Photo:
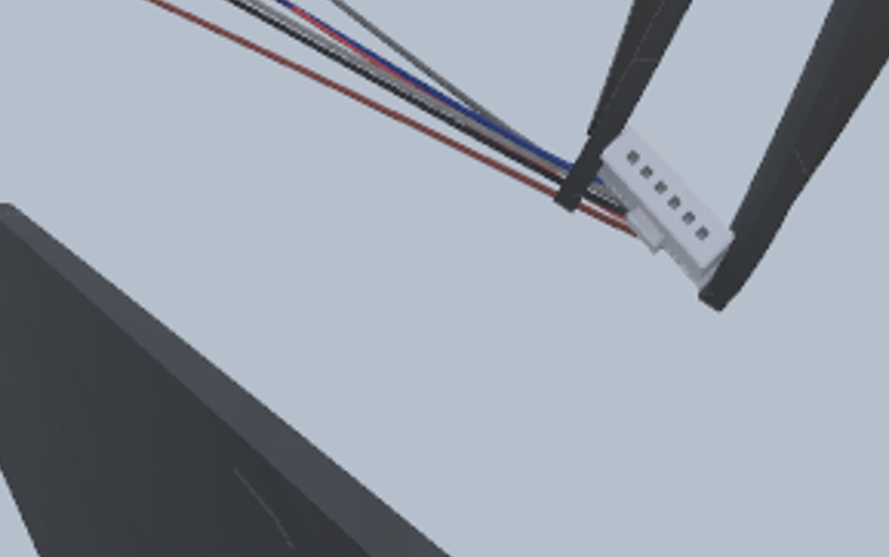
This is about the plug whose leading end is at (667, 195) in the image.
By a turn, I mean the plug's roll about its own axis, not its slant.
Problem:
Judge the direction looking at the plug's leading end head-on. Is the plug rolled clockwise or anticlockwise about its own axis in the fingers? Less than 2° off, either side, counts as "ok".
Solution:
Clockwise
